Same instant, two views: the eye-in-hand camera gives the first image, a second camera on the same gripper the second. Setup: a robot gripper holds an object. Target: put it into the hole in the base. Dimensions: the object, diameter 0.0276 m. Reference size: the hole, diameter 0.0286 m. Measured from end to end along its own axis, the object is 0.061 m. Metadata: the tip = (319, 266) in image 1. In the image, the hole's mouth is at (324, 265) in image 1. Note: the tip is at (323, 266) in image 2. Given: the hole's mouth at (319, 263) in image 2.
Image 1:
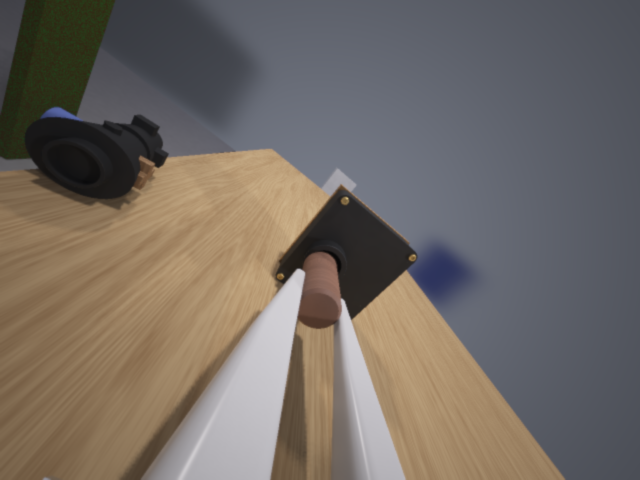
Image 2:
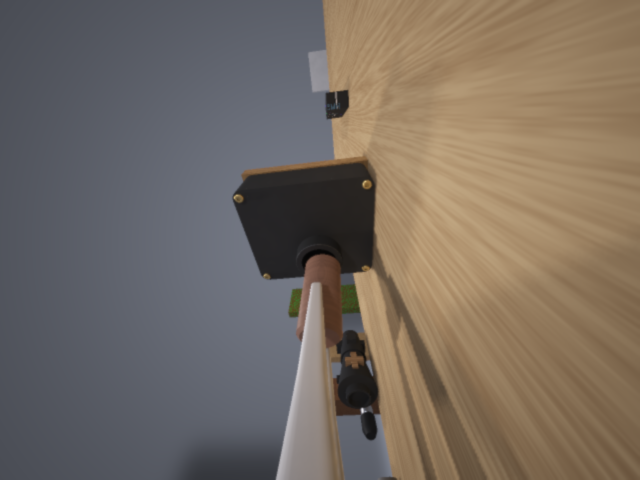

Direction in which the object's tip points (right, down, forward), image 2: [0.05, -0.59, 0.80]
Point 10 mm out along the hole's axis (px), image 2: (319, 271)
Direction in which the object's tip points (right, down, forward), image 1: [0.02, -0.30, 0.95]
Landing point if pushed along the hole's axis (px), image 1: (319, 266)

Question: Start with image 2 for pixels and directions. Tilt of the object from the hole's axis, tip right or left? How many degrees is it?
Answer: Right, 3°
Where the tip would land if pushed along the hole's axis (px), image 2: (323, 265)
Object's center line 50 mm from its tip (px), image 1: (318, 300)

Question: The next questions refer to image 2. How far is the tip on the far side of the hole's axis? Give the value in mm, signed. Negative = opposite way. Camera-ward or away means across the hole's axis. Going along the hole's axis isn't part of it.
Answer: 2.4

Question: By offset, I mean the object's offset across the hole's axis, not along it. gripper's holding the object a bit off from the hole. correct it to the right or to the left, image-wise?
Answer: to the left

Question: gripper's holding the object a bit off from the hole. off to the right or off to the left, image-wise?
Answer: to the right

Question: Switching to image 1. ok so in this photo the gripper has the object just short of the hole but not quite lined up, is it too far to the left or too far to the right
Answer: too far to the left

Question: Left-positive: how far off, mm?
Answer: 3.8 mm
